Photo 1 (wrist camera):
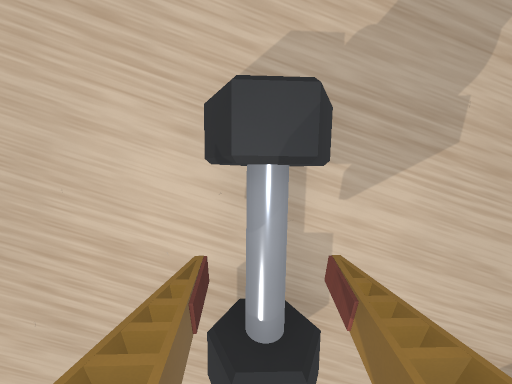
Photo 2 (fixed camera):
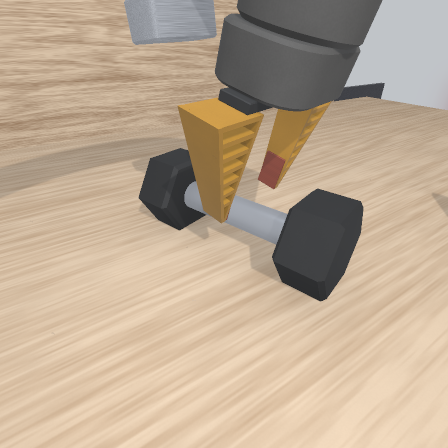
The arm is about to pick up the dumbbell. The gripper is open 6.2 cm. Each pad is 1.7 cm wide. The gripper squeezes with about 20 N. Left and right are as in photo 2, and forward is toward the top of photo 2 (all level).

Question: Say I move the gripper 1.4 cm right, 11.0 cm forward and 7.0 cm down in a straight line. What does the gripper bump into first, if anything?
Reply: The dumbbell
